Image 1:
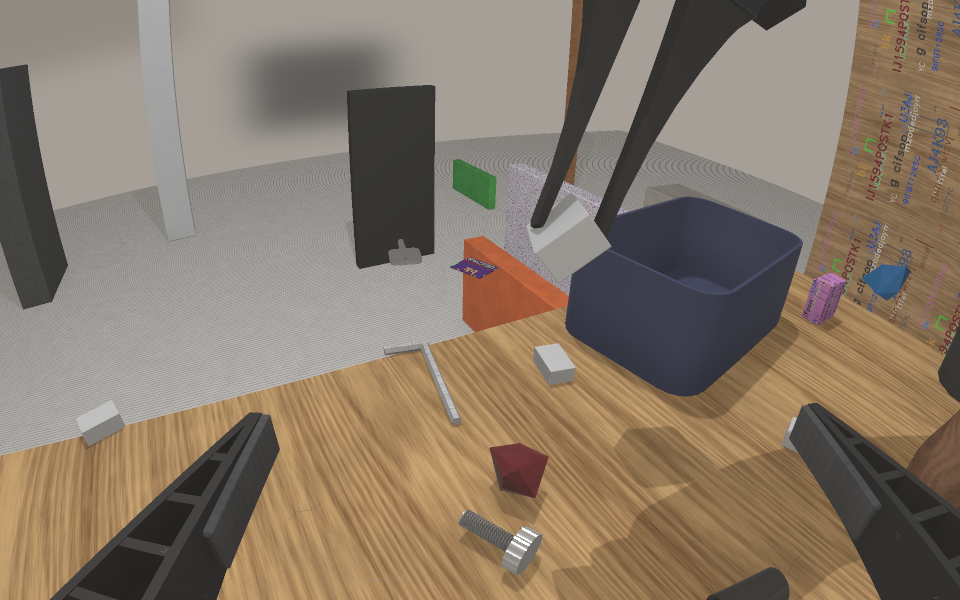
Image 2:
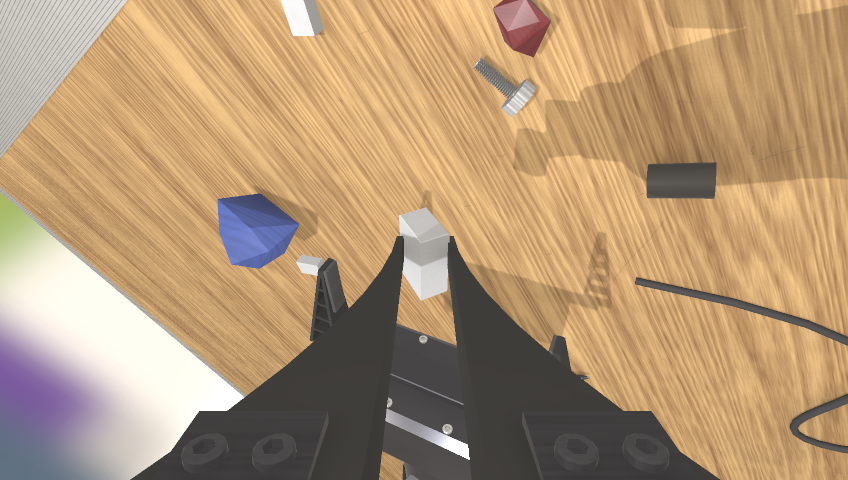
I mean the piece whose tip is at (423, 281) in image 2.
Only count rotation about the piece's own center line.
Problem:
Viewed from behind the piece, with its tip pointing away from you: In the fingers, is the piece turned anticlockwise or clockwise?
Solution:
Anticlockwise
